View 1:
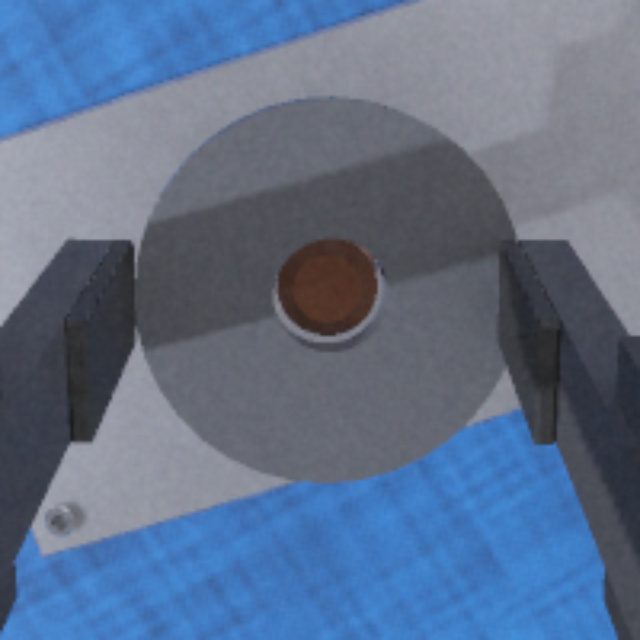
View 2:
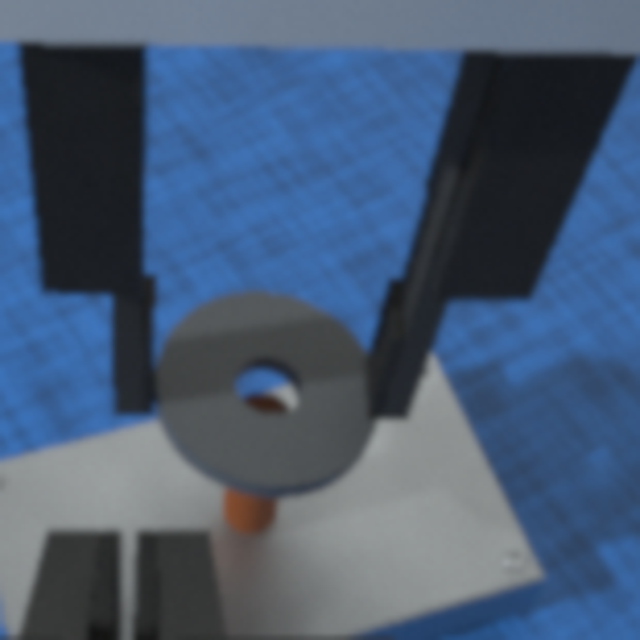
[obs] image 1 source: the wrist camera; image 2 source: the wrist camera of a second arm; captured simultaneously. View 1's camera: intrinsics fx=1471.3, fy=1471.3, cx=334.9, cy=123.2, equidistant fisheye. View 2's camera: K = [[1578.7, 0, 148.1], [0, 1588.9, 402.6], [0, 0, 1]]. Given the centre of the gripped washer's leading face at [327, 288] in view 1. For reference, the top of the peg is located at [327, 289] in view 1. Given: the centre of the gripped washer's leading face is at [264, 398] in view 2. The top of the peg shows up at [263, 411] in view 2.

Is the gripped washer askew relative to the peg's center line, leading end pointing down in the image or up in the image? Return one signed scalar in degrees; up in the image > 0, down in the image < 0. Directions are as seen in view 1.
1
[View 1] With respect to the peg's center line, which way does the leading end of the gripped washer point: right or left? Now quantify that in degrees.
Left, 6°
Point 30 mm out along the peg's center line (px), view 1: [325, 337]
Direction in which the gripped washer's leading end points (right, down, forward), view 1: [-0.11, -0.07, 0.99]
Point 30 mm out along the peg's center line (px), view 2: [275, 323]
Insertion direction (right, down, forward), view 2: [-0.01, 0.54, 0.84]
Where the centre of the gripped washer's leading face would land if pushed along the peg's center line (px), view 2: [262, 408]
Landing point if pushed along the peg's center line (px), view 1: [327, 283]
